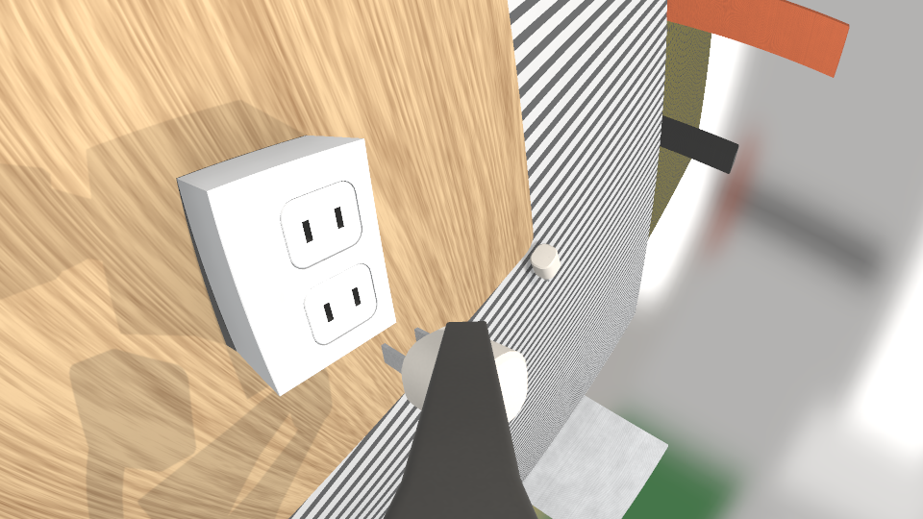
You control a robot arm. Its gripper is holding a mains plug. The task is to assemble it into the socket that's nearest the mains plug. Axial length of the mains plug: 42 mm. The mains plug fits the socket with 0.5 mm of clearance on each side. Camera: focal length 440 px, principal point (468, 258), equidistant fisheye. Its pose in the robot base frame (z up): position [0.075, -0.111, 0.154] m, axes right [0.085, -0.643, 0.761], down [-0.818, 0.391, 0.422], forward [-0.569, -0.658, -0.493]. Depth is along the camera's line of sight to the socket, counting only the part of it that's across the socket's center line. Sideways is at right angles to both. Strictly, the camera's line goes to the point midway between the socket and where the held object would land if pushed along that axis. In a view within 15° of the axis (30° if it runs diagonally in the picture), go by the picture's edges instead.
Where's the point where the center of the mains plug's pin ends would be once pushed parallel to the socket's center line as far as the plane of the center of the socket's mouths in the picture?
(342, 311)
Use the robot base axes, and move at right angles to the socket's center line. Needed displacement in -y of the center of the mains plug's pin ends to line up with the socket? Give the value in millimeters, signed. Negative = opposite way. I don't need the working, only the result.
+1
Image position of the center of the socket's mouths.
(342, 304)
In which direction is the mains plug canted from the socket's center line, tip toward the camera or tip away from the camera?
away
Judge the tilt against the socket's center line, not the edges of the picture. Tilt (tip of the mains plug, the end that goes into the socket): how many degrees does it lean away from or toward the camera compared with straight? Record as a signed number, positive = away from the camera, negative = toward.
8°
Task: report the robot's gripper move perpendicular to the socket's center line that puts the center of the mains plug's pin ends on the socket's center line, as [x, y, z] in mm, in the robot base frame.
[2.6, -0.8, -0.6]
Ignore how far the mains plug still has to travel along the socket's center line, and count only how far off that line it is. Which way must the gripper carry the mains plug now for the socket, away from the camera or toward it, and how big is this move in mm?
Toward the camera, 2 mm.
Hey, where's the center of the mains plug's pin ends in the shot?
(400, 344)
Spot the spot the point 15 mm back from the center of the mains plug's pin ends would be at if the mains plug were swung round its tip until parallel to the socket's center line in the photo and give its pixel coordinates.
(435, 362)
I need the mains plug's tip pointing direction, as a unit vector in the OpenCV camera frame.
[-0.68, -0.20, 0.70]
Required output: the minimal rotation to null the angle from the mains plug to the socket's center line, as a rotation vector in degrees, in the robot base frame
[6, -5, -1]
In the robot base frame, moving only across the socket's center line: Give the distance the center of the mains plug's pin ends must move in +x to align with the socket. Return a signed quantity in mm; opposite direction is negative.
+3
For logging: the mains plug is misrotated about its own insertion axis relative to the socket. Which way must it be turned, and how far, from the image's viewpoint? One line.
counterclockwise 4 degrees
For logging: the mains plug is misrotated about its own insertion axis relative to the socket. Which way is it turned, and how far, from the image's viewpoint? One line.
clockwise 4 degrees
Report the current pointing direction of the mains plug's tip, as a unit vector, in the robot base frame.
[-0.30, -0.10, -0.95]
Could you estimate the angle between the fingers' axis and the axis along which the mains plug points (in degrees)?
44°
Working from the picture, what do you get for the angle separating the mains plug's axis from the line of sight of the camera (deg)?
42°
